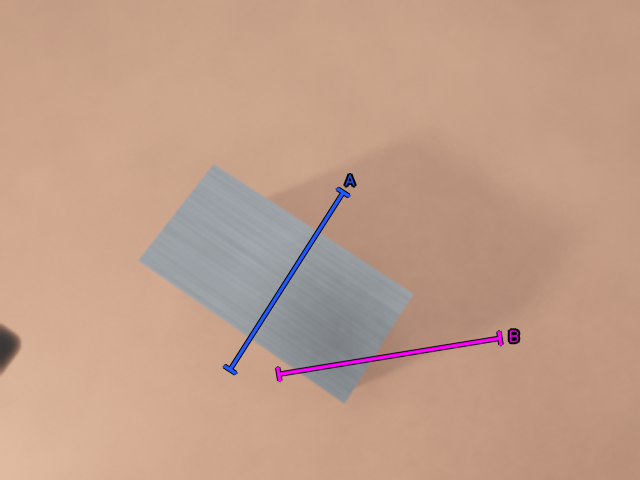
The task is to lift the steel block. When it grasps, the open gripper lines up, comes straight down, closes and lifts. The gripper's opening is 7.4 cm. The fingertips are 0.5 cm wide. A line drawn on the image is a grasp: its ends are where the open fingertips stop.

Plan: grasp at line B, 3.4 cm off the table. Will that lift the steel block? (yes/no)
no
